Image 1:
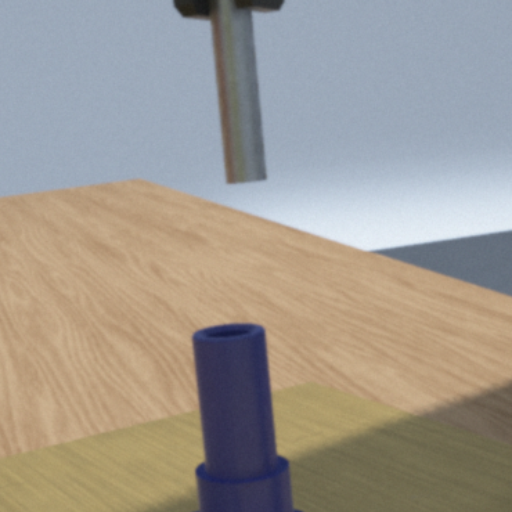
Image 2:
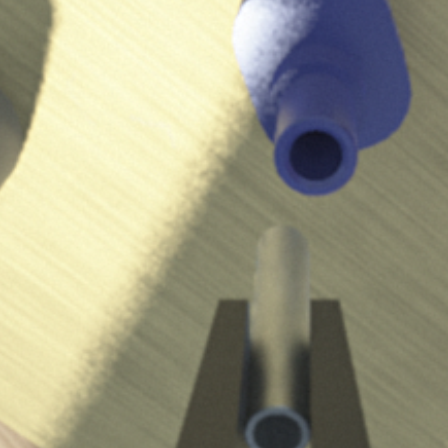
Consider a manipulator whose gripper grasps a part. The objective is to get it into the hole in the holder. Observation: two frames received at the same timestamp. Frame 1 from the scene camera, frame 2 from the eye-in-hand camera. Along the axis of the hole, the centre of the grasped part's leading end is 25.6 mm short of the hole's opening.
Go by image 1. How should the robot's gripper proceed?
Tilt the part's back end 3° to the near side, pivoting on its tip. Move the part 5.7 mm left and 3.0 mm to the near side. Then push it straight in.
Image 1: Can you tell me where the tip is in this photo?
[246, 181]
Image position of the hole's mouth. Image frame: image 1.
[228, 330]
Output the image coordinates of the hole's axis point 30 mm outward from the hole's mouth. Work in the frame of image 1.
[210, 161]
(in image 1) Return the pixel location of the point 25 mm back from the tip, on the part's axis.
[232, 35]
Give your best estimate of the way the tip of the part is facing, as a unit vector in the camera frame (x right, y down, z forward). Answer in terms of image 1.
[0.11, 0.98, 0.15]
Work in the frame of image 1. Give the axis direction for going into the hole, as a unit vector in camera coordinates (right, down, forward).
[0.12, 0.97, 0.21]
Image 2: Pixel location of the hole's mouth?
[315, 157]
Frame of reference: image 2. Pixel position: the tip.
[283, 248]
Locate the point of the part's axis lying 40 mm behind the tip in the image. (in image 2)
[278, 401]
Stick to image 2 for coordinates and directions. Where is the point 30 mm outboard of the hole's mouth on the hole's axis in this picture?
[314, 228]
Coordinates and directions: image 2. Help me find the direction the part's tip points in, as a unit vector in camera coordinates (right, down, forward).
[0.00, -0.48, 0.88]
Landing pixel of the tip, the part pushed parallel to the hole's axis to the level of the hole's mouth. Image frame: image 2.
[288, 186]
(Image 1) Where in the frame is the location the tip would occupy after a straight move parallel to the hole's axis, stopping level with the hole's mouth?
[260, 324]
